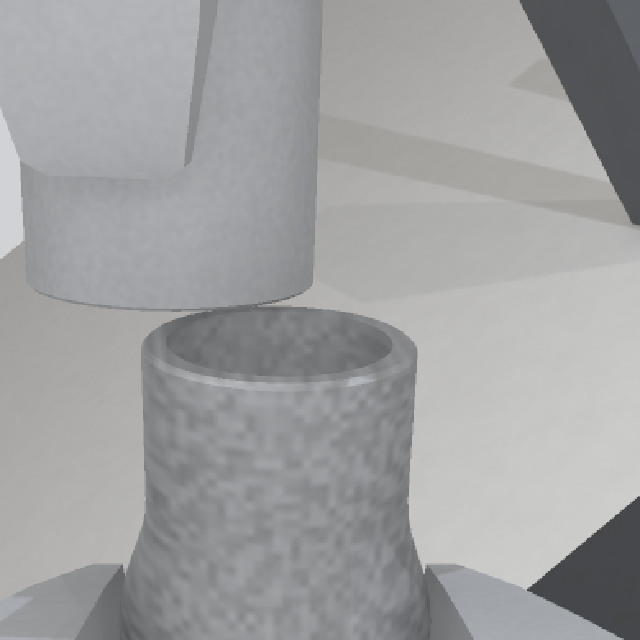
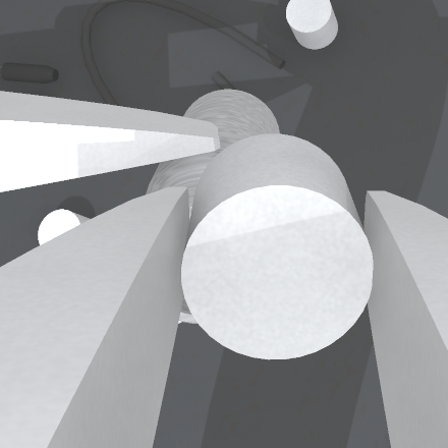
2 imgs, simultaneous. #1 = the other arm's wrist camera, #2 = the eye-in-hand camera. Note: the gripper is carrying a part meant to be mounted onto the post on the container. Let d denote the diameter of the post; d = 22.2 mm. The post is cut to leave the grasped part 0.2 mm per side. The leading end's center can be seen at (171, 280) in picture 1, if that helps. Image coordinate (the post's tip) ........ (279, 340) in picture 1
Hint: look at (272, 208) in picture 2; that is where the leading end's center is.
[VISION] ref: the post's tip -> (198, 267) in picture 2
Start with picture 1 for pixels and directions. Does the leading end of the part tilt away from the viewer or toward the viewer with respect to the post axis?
toward

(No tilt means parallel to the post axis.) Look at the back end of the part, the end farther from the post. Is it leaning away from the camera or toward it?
Away

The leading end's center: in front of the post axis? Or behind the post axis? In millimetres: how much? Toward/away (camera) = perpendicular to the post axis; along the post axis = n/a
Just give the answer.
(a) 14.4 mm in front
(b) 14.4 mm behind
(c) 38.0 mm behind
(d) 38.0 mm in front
b

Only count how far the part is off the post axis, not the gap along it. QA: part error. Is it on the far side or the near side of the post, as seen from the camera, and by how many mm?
Far side, 14.4 mm

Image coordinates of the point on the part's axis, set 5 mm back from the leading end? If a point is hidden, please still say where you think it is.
(170, 224)

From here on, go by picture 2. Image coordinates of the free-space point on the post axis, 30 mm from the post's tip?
(173, 371)

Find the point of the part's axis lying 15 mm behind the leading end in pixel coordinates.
(275, 247)

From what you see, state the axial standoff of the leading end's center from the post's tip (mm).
1.3

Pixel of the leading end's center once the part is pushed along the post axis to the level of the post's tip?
(272, 205)

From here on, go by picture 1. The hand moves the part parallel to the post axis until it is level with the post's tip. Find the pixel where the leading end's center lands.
(171, 294)
